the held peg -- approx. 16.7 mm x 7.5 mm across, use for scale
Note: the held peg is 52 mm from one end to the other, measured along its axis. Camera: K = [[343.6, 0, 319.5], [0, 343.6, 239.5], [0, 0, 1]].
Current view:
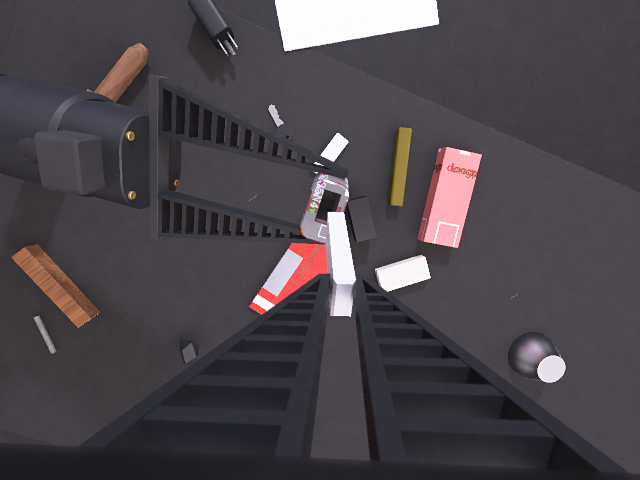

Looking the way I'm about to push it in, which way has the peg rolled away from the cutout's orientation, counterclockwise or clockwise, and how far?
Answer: Counterclockwise, 14°.

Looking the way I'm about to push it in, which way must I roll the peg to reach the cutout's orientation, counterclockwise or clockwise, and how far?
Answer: Clockwise, 14°.

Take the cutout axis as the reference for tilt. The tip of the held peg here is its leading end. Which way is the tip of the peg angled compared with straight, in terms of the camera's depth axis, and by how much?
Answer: Toward the camera, 8°

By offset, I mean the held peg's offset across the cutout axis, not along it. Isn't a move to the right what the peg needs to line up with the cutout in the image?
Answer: No

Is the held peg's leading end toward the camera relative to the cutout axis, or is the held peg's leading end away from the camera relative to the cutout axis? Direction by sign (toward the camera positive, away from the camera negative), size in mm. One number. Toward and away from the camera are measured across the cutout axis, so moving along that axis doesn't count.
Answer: -3

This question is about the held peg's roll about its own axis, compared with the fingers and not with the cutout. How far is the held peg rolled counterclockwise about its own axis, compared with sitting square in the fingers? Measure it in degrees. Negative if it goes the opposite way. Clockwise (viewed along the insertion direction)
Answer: -5

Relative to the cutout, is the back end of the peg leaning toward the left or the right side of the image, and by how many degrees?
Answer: Toward the right side, 5 degrees

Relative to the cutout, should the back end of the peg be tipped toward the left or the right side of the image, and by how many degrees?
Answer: Toward the left side, 5 degrees

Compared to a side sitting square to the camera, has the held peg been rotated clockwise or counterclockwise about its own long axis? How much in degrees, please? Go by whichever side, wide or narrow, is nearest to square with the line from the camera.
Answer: clockwise, 10°

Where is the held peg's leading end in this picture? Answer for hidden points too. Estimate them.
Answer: (334,226)

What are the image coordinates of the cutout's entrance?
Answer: (327,208)

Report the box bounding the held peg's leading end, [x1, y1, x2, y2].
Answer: [327, 213, 341, 240]

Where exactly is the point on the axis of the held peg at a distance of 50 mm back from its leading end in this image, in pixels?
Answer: (342,296)

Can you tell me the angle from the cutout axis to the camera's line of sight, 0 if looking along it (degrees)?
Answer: 18°

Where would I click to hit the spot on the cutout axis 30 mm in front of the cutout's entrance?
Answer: (324,228)

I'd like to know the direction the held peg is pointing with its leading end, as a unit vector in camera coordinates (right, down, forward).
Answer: [-0.02, -0.52, 0.85]

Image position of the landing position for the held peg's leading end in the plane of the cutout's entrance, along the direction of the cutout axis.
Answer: (335,213)
